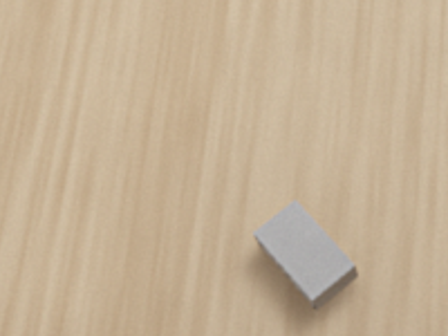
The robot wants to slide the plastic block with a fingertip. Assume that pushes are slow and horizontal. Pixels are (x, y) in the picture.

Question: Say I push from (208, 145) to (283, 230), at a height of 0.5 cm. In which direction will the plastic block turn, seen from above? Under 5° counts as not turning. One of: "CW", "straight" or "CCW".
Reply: straight
